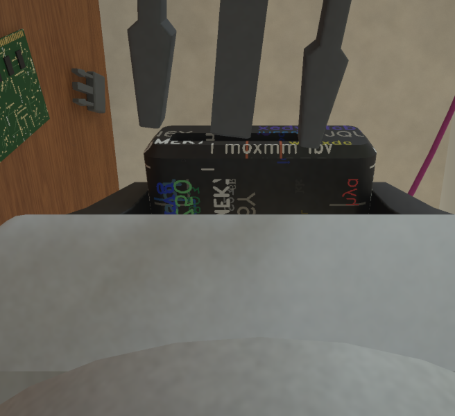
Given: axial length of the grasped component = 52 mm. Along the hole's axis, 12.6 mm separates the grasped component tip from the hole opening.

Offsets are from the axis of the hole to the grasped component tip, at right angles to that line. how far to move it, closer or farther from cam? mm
farther, 36.8 mm

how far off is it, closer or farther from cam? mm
closer, 36.8 mm

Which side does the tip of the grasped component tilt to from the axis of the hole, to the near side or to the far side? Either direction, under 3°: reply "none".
far side

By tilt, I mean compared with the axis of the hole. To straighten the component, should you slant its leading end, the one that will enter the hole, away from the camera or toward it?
toward

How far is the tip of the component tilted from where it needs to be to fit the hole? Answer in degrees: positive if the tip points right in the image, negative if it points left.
-7°

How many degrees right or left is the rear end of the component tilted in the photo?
7° right.

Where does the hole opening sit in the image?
[235, 137]

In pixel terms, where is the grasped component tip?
[231, 131]

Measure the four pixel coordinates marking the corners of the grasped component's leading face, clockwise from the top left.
[146, 114], [315, 135], [319, 149], [138, 126]

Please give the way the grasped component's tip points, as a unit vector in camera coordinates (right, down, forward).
[-0.13, 0.84, 0.53]

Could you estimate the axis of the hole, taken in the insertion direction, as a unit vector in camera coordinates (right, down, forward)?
[0.00, 0.89, 0.45]

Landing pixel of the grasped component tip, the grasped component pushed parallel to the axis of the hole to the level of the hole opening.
[233, 205]

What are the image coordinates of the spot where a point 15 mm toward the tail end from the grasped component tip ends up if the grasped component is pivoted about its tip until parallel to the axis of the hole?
[227, 23]
